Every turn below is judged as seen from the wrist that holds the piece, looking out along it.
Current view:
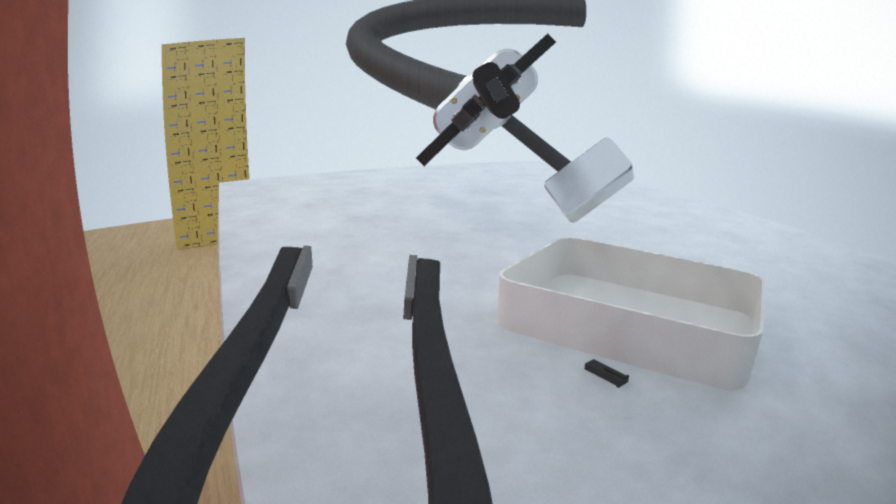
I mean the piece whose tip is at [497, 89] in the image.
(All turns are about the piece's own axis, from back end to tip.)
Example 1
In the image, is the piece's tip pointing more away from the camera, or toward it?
toward
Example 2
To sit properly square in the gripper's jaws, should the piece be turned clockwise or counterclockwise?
clockwise
